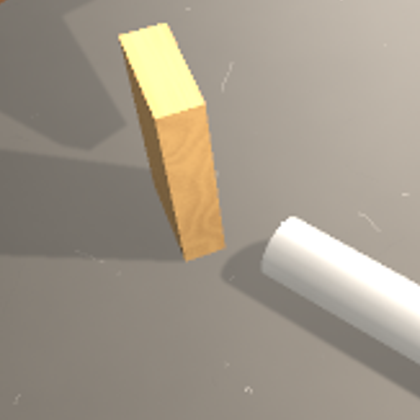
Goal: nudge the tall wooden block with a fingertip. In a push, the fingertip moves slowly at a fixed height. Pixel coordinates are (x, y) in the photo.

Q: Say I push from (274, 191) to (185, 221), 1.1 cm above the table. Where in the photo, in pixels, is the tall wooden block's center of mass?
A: (176, 150)

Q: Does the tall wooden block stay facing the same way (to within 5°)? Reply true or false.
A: false
